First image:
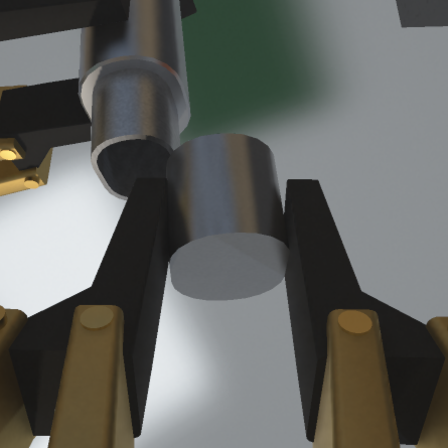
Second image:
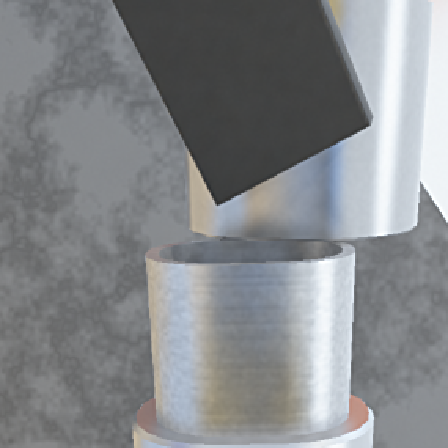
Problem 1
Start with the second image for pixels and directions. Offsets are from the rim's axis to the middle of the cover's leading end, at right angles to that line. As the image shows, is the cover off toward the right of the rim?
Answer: Yes
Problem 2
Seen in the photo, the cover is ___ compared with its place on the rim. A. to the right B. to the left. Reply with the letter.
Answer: A
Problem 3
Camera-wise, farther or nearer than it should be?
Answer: Farther
